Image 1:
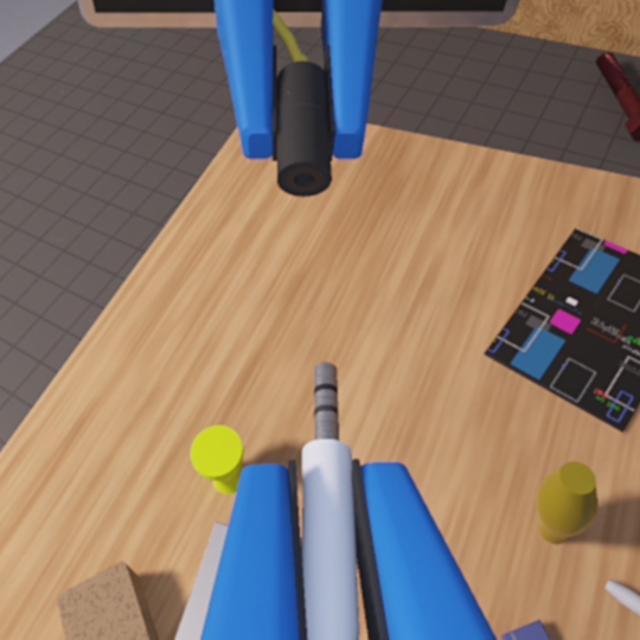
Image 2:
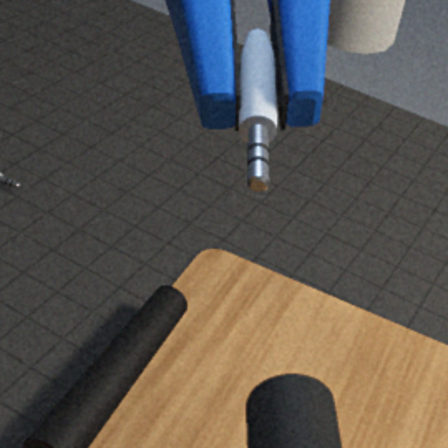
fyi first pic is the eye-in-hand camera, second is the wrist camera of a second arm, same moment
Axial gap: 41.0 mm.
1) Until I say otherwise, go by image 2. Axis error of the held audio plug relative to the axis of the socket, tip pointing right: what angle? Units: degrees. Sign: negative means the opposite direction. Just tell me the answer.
-3
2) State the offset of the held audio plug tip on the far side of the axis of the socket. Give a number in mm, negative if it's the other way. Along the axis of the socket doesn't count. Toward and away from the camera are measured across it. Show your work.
Image 2: tip at x=258, y=186, socket at x=290, y=406
Image 1: tip at x=325, y=366, socket at x=304, y=180
Let g be the gap along the axis, d the offset away from image 2's camera, and s the offset to the right in image 2
s ≈ -1.6 mm
In image 2 it looks 33.8 mm out along the axis: 0.73 g - 0.69 d - 0.01 s = 33.8
In image 1 it looks 28.1 mm out along the axis: 0.77 g + 0.63 d - 0.09 s = 28.1
Solving: g = 40.9 mm, d = -5.7 mm
=> -5.7
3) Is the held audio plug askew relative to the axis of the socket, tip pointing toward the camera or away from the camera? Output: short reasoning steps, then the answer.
Tip at x=258, y=186
30 mm back along its center line: x=257, y=76
If it were straight, that would be at x=251, y=102
The difference has a component of 27.0 px toward the camera
At about 4.85 px/mm, that's 27.0 / 4.85 = 5.6 mm
Its tail end leans asin(5.6 / 30) = 11° that way, so its tip points away from the camera
=> away
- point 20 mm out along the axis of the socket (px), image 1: x=306, y=268
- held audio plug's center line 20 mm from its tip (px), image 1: x=327, y=494
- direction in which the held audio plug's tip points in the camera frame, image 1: [0.06, -0.68, 0.73]
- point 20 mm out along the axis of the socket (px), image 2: x=279, y=298
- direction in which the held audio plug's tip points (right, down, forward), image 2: [-0.02, 0.66, -0.75]
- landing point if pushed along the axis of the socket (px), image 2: x=273, y=372
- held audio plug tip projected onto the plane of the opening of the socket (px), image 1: x=316, y=160
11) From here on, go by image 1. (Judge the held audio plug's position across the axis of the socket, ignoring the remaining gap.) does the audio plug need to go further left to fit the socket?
yes
